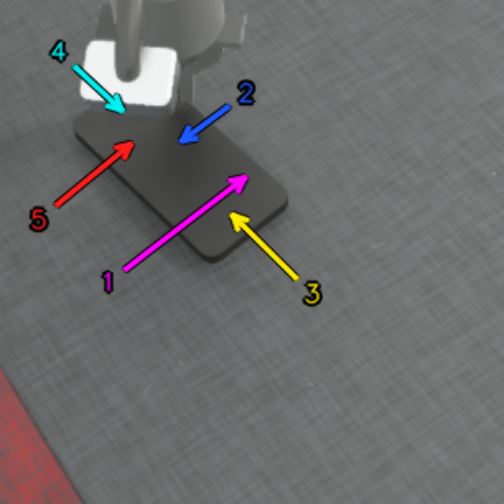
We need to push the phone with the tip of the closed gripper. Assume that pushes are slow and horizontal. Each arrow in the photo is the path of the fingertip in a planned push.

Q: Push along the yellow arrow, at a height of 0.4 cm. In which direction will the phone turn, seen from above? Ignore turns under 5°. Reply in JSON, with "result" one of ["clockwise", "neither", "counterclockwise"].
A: {"result": "neither"}
